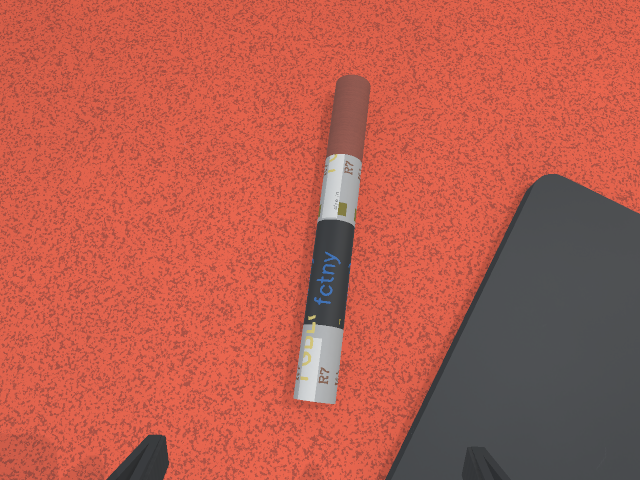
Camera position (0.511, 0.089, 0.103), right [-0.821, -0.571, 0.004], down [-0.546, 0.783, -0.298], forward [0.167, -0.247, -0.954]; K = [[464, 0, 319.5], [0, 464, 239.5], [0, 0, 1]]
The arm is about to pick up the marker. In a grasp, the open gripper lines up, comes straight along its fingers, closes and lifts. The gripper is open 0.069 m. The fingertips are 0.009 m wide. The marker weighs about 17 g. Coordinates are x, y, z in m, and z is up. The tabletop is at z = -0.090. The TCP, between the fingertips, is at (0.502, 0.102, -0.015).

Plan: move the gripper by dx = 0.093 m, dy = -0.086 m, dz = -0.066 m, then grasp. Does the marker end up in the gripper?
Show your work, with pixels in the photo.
Open fingertips: (179, 130) and (333, 135)
Their height above the table: 0.009 m
Way in: a finger hits the marker at (342, 150).
Answer: No

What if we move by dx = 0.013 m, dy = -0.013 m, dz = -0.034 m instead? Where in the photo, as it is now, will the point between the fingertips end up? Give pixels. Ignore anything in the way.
(306, 376)

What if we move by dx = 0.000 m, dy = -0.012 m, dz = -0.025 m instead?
(340, 405)
